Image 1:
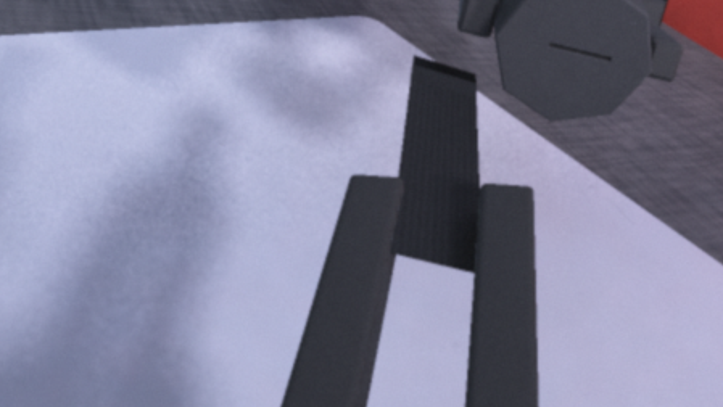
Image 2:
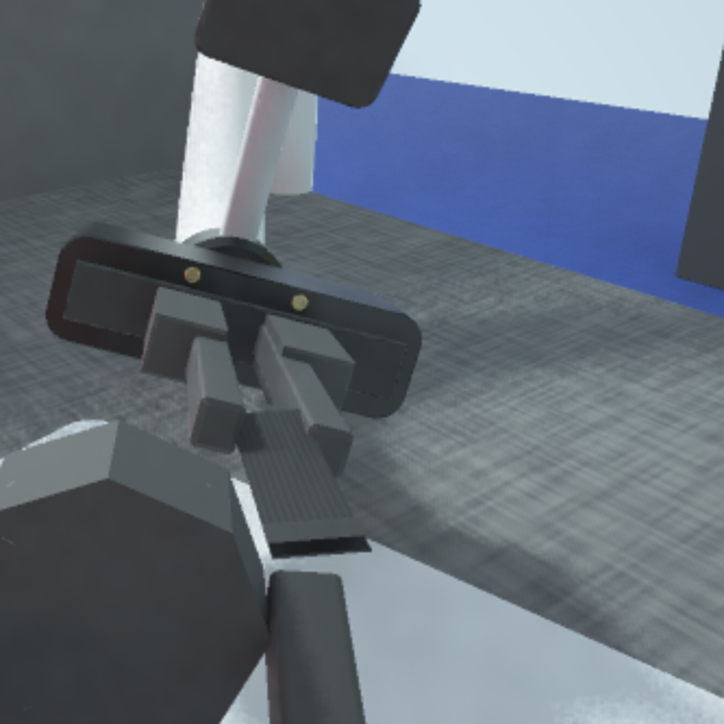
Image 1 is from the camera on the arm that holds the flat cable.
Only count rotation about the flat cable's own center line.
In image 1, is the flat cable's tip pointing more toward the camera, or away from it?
away
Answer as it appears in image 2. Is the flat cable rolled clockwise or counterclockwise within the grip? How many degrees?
counterclockwise, 18 degrees
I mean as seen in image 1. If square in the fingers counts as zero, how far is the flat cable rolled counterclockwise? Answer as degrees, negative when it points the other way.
-18
